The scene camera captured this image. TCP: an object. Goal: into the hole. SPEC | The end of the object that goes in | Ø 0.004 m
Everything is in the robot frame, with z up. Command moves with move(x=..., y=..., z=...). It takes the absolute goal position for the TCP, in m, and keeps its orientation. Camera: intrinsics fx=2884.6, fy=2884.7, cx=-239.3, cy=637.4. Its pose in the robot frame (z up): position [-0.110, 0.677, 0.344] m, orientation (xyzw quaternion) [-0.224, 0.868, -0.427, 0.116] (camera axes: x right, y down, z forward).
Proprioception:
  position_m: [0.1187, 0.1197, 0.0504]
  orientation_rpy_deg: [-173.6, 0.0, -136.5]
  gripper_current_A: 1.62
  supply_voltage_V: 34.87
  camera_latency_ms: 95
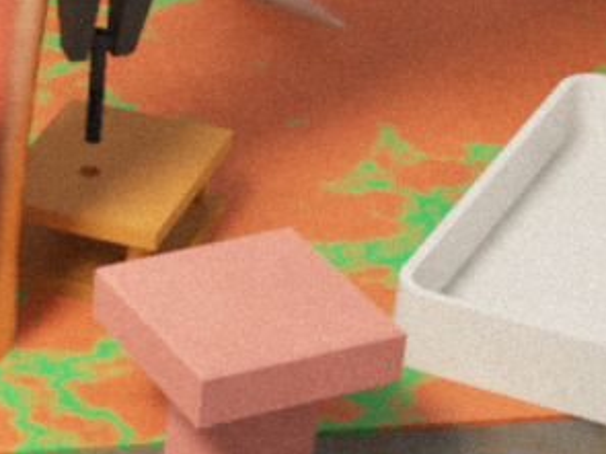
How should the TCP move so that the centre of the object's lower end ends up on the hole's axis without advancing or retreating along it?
move(x=0.1190, y=0.1199, z=0.0504)
